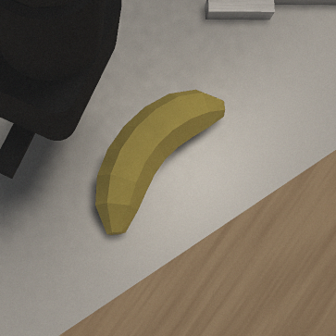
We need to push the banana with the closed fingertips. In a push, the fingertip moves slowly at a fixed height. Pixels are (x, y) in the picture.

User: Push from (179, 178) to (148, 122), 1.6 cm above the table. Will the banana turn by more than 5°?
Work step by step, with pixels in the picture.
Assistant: In the picture, it goes mostly up.
The center of mass is at (150, 148).
The push's line passes right of the center of mass.
Pushing up, right of the center of mass, turns it counterclockwise.
Answer: Yes.
